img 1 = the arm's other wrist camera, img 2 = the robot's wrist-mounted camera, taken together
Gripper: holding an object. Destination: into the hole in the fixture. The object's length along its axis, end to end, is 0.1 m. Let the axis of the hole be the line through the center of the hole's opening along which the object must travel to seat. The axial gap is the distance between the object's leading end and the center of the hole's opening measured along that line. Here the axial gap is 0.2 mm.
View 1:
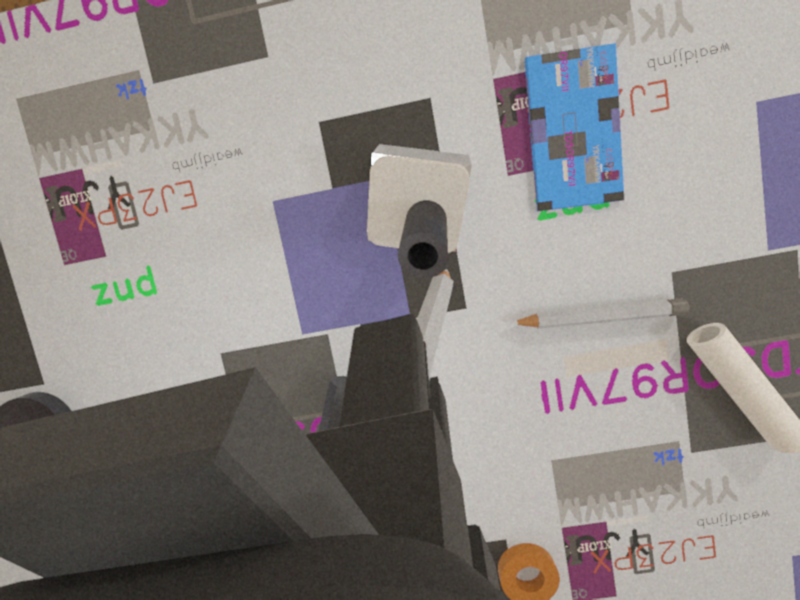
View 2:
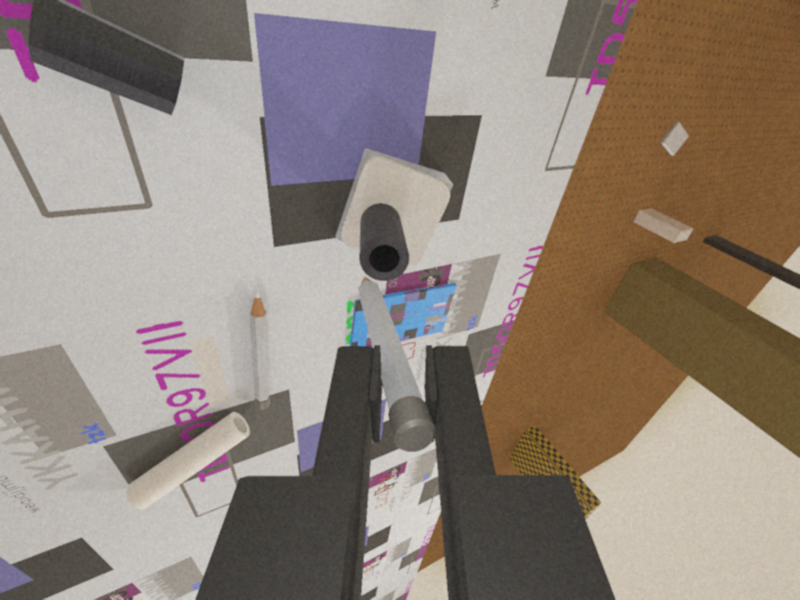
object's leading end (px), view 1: (446, 270)
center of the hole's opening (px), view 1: (422, 256)
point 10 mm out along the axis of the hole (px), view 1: (421, 266)
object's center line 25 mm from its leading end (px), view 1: (439, 293)
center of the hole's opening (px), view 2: (384, 258)
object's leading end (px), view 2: (364, 277)
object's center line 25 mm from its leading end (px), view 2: (371, 299)
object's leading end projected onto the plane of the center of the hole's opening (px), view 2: (364, 276)
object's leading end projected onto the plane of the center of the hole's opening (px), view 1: (446, 270)
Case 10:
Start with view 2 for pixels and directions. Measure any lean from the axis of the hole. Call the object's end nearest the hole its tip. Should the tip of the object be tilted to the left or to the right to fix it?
The tip should be tilted to the right.
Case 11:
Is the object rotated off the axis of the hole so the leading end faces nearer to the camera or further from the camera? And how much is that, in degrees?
further, 6°
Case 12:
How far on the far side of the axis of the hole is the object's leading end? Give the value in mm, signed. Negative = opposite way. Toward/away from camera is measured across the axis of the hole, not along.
8.5
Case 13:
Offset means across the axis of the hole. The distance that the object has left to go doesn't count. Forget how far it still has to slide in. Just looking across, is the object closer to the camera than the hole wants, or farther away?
farther away
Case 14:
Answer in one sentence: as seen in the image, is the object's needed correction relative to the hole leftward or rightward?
Its needed correction is rightward.
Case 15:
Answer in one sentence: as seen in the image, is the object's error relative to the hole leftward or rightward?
Its error is leftward.
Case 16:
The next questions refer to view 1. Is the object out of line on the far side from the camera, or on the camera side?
On the far side from the camera, 6.8 mm.
